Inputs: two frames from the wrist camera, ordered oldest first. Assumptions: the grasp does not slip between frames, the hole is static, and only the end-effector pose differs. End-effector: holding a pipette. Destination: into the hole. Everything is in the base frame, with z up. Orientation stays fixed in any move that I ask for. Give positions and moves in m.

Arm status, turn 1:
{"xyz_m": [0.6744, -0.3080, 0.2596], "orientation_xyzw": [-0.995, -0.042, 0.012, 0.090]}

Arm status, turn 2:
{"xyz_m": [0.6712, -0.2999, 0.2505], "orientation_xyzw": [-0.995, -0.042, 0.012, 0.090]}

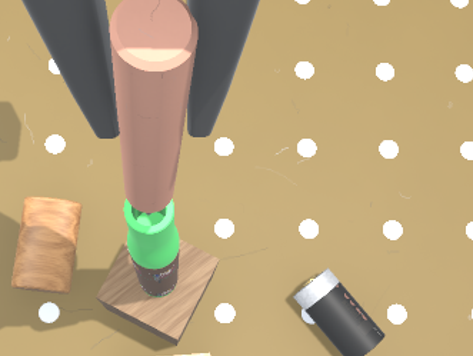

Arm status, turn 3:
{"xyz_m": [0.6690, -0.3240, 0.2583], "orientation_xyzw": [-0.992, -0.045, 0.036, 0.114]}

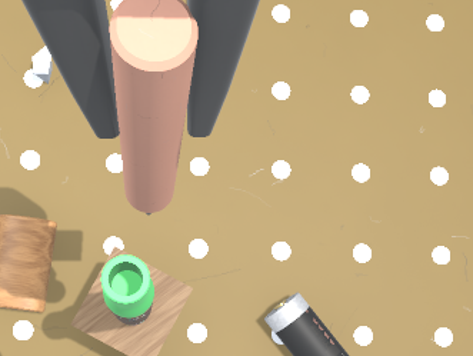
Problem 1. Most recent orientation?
[-0.992, -0.045, 0.036, 0.114]
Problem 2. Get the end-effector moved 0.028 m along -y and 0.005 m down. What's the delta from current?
[0.0000, -0.0280, -0.0050]
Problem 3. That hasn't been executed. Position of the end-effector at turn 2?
[0.6712, -0.2999, 0.2505]
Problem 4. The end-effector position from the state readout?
[0.6690, -0.3240, 0.2583]
